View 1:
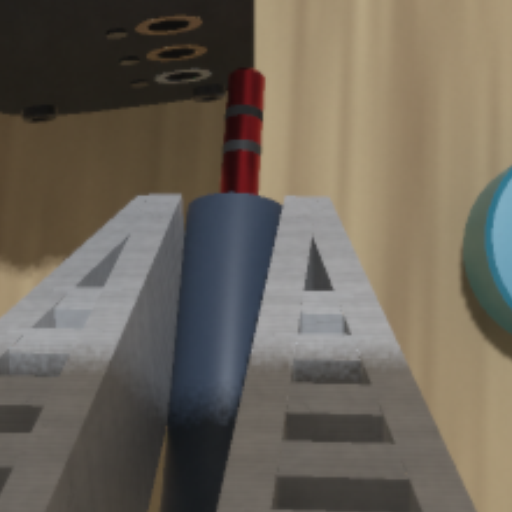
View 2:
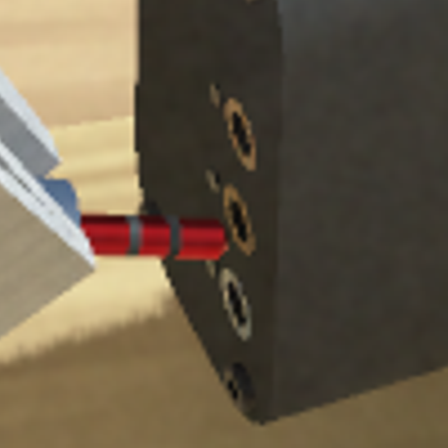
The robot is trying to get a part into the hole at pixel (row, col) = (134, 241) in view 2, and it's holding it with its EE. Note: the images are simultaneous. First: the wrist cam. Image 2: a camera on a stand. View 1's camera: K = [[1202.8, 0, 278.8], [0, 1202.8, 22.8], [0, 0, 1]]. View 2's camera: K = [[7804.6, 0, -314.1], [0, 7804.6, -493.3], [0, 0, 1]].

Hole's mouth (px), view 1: (168, 25)
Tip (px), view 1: (247, 73)
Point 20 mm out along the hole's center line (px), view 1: (192, 245)
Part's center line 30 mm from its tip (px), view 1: (225, 396)
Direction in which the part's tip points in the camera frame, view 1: [0.05, -0.86, 0.51]
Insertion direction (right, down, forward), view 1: [-0.13, -0.96, 0.25]
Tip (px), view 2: (222, 239)
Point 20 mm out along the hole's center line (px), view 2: (16, 201)
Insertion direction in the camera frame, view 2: [0.94, -0.26, 0.22]
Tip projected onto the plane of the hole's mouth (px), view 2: (271, 224)
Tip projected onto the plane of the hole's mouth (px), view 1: (241, 28)
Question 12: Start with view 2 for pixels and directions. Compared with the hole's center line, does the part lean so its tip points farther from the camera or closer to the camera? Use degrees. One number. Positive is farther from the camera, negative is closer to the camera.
6.8
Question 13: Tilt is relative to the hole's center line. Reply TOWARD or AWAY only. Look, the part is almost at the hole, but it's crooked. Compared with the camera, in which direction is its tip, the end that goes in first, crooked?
AWAY
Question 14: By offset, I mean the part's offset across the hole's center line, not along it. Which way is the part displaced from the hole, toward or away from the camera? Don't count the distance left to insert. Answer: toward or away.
toward
